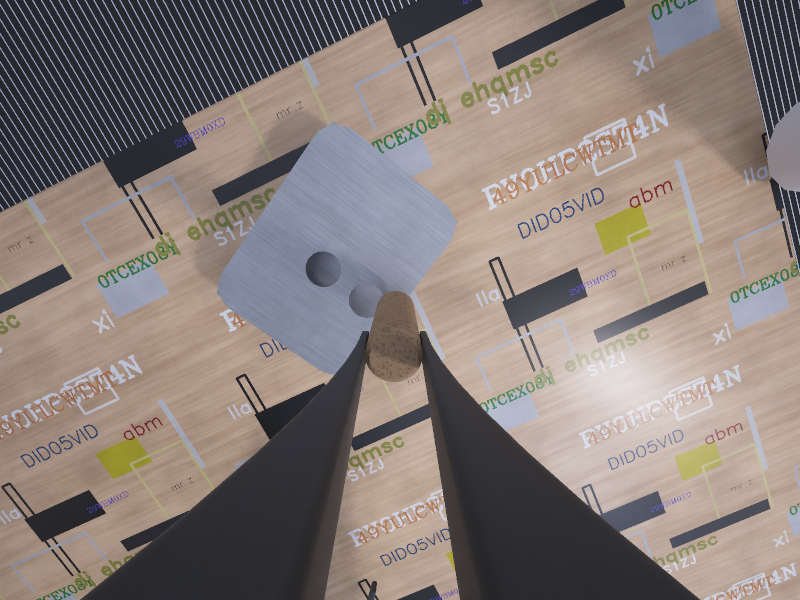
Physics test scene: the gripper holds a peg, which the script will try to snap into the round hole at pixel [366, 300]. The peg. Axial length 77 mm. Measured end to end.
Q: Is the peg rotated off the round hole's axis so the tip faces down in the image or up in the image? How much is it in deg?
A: 3° up

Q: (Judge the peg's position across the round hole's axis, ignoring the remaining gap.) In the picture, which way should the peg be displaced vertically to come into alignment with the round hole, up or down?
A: Up

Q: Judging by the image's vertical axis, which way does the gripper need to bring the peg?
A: Up

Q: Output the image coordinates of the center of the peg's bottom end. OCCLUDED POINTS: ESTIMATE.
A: x=395, y=308

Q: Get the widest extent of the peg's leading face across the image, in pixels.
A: 31

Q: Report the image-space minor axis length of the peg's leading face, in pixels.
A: 30

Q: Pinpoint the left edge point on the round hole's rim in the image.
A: x=348, y=300

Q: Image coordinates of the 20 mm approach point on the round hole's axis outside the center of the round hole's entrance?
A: x=364, y=306

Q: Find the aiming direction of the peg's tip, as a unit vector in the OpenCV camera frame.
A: [0.00, -0.23, 0.97]

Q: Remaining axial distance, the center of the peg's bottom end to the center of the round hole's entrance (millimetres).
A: Hard to tell when looking along the axis: probably 9 to 32 mm. A look from the side would settle it.

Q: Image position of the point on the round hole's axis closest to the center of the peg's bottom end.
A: x=364, y=305

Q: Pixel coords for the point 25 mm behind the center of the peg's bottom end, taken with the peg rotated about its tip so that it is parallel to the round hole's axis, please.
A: x=396, y=317

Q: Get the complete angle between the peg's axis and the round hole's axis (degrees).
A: 4
